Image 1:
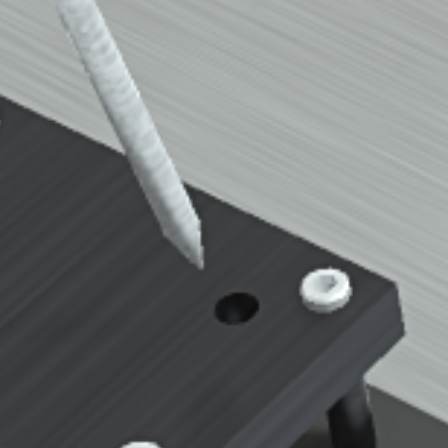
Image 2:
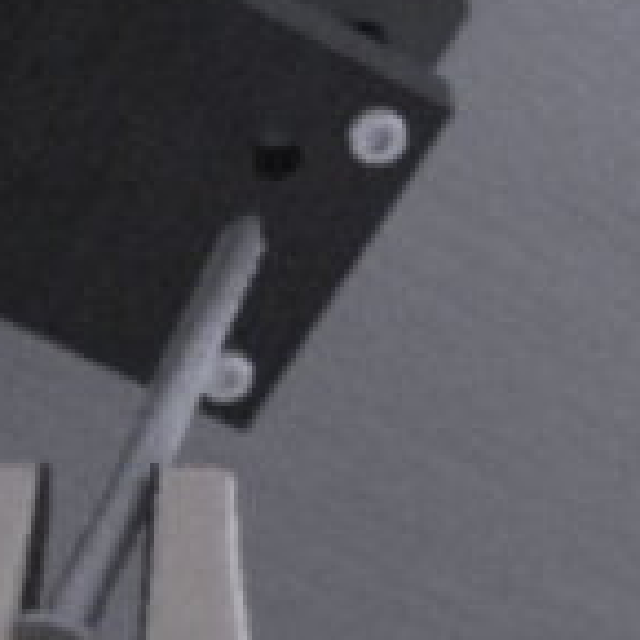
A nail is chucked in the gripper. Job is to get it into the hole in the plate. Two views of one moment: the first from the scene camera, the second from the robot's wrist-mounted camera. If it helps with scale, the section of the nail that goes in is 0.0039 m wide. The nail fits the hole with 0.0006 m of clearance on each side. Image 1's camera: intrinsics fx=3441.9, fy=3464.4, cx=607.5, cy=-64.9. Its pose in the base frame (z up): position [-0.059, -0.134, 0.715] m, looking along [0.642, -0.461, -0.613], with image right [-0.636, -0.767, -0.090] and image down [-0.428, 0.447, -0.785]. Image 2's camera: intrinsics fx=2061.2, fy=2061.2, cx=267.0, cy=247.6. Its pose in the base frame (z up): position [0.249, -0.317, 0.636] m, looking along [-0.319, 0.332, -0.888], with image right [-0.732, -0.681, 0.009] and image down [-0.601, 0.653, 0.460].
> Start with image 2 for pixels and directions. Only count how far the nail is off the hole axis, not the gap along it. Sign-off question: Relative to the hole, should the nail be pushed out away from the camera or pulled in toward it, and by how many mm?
In toward the camera, 2.2 mm
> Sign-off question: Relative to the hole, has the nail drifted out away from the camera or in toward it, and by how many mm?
Out away from the camera, 2.2 mm
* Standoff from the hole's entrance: 8.2 mm
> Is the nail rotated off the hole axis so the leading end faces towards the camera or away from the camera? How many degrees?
Away, 1 degree
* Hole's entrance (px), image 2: (275, 156)
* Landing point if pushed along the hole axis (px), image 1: (213, 322)
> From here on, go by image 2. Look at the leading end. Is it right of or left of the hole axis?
Left
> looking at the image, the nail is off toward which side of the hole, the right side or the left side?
the left side
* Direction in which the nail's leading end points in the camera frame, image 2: [0.19, -0.45, 0.87]
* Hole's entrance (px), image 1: (236, 308)
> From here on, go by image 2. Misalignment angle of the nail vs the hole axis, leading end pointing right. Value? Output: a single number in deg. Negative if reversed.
11
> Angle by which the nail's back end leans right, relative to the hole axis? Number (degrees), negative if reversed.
-11
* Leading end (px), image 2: (253, 215)
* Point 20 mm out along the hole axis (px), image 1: (206, 170)
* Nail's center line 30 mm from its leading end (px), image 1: (98, 53)
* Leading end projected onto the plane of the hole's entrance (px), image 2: (253, 177)
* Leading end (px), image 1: (200, 267)
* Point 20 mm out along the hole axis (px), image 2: (278, 253)
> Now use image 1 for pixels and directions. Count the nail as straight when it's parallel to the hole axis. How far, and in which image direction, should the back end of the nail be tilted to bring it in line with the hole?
10° to the right
